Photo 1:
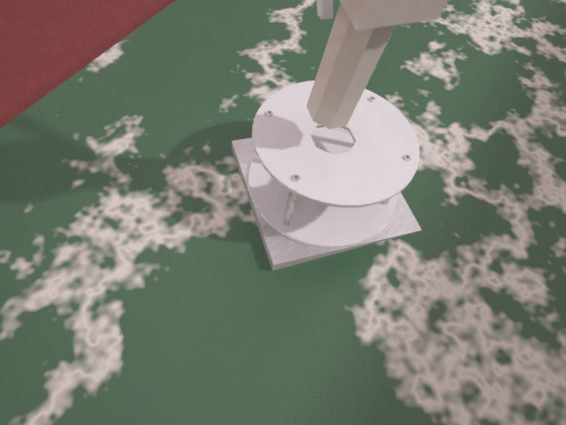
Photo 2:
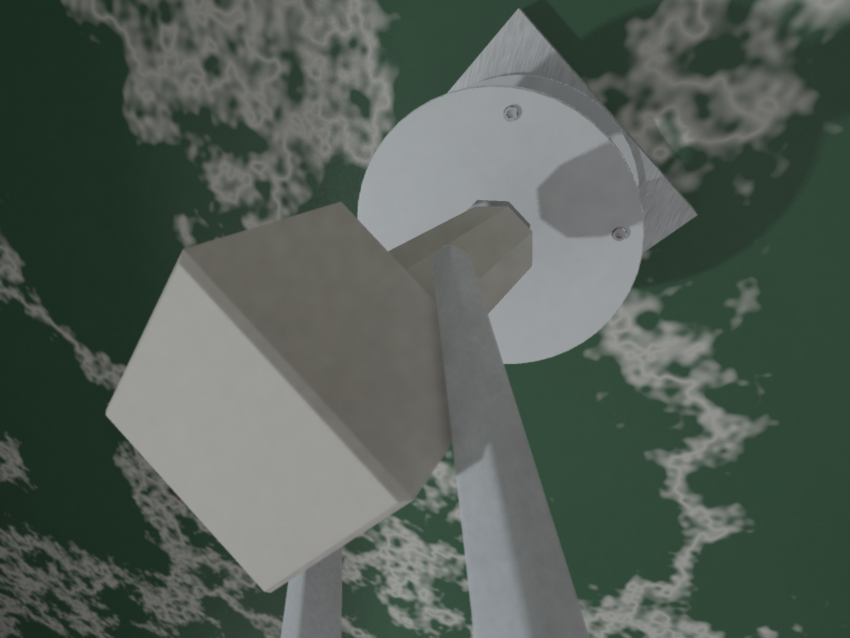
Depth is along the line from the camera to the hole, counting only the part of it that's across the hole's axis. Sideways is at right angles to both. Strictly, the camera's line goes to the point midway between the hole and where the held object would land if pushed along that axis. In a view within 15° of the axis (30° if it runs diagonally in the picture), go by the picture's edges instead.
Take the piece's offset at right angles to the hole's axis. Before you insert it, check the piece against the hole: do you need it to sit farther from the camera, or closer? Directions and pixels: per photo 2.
Farther
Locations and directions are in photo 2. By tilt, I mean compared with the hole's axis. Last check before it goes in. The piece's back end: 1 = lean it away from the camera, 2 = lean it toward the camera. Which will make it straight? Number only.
1
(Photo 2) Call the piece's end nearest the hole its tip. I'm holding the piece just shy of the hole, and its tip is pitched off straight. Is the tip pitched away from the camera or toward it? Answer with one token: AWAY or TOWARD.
AWAY
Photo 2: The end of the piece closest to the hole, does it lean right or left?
It leans right.
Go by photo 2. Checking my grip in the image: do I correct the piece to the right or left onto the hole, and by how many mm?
Left, 2 mm
